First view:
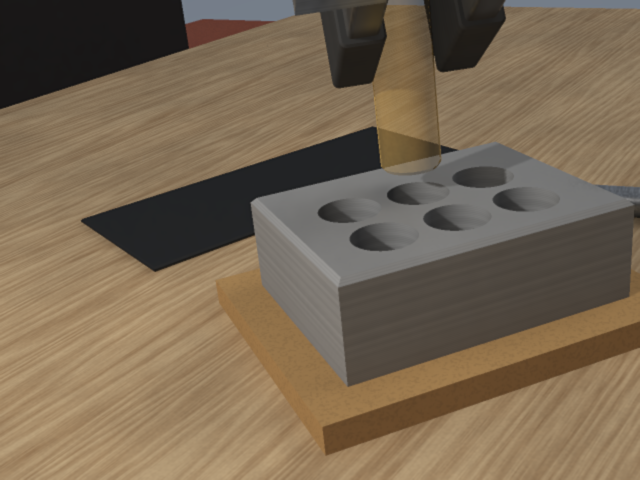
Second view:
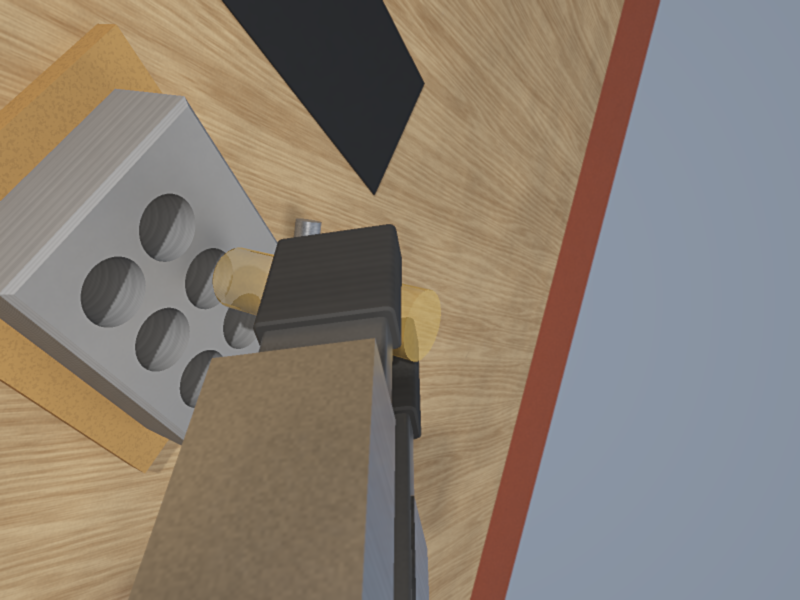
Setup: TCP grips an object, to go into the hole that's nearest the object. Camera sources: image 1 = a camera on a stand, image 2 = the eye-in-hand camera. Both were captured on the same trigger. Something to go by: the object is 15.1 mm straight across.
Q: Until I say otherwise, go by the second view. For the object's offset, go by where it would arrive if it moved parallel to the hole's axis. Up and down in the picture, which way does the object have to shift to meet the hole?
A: Down

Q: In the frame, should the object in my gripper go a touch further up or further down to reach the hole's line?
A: down
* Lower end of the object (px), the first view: [411, 165]
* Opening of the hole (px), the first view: [418, 193]
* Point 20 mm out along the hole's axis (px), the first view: [413, 115]
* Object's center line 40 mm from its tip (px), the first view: [397, 3]
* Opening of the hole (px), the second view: [209, 278]
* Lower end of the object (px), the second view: [233, 276]
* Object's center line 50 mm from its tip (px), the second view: [406, 321]
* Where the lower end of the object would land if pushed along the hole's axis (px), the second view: [214, 271]
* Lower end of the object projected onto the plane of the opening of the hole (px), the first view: [412, 190]

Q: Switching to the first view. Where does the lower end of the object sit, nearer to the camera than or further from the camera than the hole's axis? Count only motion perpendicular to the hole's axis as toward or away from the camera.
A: Further

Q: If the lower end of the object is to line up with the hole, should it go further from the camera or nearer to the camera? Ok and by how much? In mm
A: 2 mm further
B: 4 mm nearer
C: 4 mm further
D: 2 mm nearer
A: D
